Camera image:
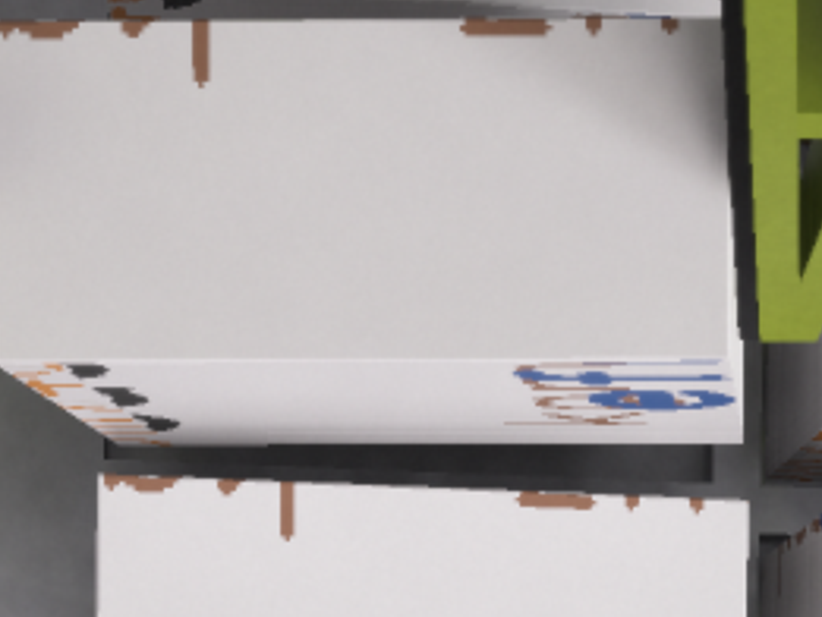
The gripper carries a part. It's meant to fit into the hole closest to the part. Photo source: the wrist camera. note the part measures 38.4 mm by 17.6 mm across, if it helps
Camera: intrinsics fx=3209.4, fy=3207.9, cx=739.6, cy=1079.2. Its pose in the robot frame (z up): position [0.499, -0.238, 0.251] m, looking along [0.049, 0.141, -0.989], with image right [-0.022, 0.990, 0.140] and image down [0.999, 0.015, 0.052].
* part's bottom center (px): (430, 299)
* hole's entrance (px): (414, 322)
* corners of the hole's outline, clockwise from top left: (107, 155), (719, 188), (712, 483), (103, 458)
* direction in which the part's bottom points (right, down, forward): [0.03, -0.06, 1.00]
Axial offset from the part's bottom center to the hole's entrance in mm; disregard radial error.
Hard to tell when looking along the axis: probably 10 to 33 mm. A side view would help.
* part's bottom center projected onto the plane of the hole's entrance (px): (418, 350)
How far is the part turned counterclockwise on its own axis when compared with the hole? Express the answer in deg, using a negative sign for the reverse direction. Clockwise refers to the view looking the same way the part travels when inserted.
+1
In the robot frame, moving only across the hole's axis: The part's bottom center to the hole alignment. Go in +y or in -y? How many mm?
-y, 0.3 mm
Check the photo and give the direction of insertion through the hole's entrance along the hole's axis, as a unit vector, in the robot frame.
[0.00, 0.00, -1.00]
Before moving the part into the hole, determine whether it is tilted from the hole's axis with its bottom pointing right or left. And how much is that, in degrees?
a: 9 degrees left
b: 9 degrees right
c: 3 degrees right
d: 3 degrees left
b
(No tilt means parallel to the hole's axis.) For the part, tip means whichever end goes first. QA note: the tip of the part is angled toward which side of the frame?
Right
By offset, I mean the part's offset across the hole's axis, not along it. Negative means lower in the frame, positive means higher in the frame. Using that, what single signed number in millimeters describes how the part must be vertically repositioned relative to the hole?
+1.8 mm
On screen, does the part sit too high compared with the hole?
No
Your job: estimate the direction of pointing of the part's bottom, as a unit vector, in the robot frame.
[-0.01, 0.16, -0.99]
